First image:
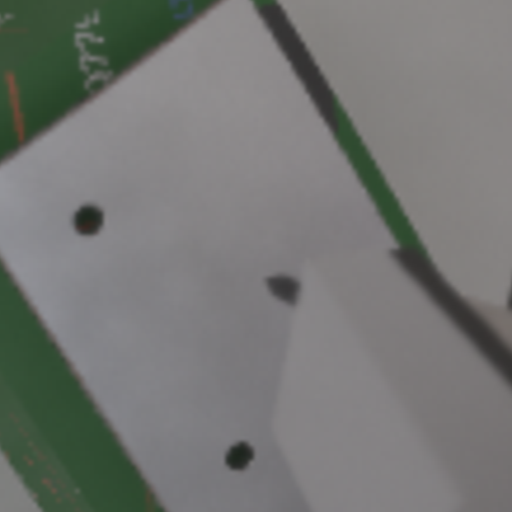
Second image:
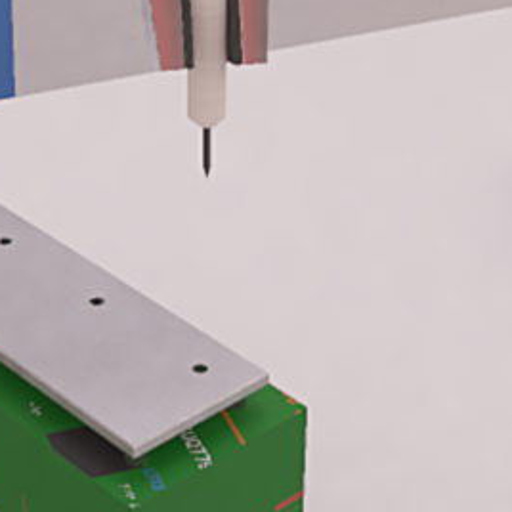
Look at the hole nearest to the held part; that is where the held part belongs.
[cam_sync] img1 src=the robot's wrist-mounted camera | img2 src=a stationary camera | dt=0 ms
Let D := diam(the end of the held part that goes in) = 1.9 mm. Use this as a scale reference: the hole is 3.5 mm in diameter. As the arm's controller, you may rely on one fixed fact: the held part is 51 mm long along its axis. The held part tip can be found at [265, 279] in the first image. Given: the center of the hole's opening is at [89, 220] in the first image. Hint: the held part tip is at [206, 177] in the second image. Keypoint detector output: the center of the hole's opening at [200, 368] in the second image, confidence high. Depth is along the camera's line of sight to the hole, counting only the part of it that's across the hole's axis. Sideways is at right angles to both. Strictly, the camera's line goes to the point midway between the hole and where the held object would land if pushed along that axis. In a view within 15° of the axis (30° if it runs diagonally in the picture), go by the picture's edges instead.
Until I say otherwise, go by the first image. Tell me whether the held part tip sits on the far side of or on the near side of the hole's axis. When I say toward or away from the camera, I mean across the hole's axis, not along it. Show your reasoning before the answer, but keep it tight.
The first image: tip at [265, 279], hole at [89, 220]
The second image: tip at [206, 177], hole at [200, 368]
Let g be the gap along the axis, d the offset away from the first image's camera, and s the offset downward in the first image
s ≈ -0.9 mm
In the first image it looks 15.0 mm out along the axis: 0.33 g + 0.95 d + 0.01 s = 15.0
In the second image it looks 39.6 mm out along the axis: 0.81 g + 0.14 d + 0.57 s = 39.6
Solving: g = 49.8 mm, d = -1.5 mm
Answer: Near side

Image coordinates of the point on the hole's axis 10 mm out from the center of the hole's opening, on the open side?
[117, 231]

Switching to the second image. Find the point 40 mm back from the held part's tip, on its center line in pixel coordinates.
[206, 4]

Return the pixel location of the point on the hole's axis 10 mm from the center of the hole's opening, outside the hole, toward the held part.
[200, 330]

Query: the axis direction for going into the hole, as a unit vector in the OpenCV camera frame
[0.02, 0.91, 0.42]

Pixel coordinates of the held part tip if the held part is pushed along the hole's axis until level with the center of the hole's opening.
[204, 371]

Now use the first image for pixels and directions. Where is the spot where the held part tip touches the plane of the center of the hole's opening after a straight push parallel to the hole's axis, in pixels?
[82, 209]
